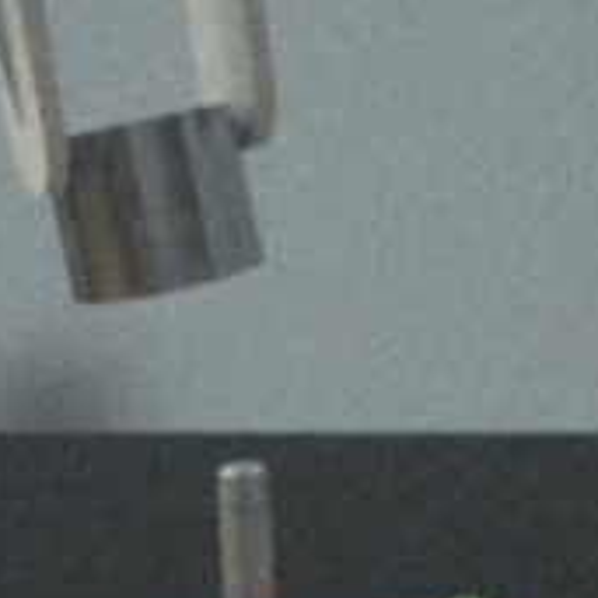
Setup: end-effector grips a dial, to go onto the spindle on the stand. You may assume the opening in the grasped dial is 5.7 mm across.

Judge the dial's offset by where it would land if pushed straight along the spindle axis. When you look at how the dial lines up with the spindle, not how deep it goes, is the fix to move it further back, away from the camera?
No

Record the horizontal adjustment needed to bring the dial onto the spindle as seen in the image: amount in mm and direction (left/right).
6.7 mm right

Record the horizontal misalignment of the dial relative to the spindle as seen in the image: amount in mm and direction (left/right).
6.7 mm left

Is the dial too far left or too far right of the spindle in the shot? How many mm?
Left, 6.7 mm

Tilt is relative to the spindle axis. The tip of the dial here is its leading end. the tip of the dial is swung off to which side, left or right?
right

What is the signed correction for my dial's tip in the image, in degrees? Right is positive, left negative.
-10°

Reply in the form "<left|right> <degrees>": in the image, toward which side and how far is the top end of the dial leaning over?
left 10

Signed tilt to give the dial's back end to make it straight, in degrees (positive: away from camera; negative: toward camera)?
+4°

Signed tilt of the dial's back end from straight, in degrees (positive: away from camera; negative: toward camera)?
-4°

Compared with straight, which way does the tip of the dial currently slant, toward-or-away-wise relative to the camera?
Away from the camera
